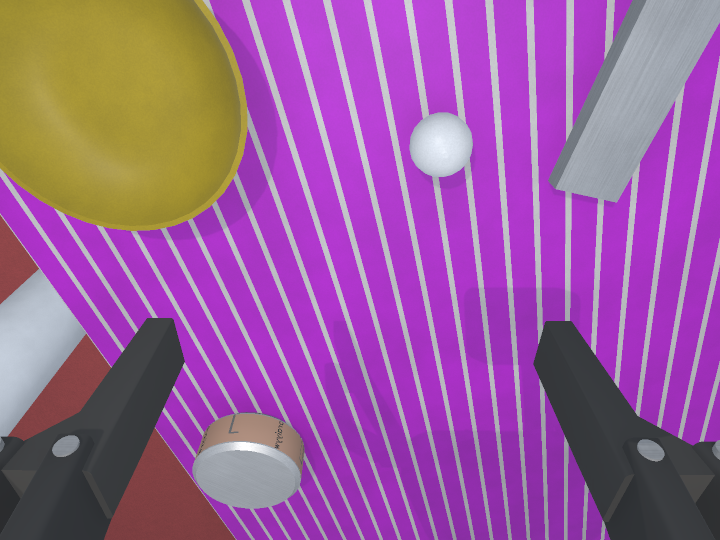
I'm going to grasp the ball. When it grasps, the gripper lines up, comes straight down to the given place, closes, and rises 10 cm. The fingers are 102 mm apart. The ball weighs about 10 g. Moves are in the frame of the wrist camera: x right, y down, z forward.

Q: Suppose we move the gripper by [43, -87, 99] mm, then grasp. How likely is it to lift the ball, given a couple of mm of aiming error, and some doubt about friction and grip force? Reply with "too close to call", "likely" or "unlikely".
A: too close to call
